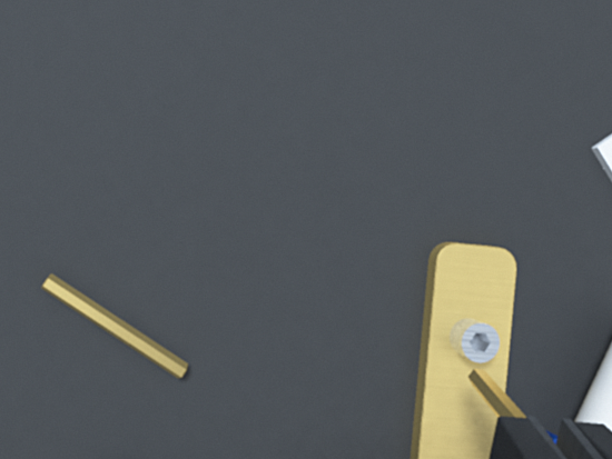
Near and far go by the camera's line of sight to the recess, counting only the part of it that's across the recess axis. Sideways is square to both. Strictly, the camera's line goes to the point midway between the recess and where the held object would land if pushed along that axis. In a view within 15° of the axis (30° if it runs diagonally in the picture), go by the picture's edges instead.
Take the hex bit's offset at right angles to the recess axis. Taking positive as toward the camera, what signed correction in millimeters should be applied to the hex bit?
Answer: -6 mm
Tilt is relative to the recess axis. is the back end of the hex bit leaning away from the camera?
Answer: no
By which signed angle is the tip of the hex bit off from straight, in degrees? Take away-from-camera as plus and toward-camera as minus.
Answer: +7°
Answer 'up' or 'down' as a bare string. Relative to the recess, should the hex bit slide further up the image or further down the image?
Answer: up
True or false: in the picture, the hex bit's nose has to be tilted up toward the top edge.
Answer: False
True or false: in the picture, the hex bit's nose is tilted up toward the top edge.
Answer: True
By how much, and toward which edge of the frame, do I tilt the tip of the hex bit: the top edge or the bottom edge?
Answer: 10° toward the bottom edge
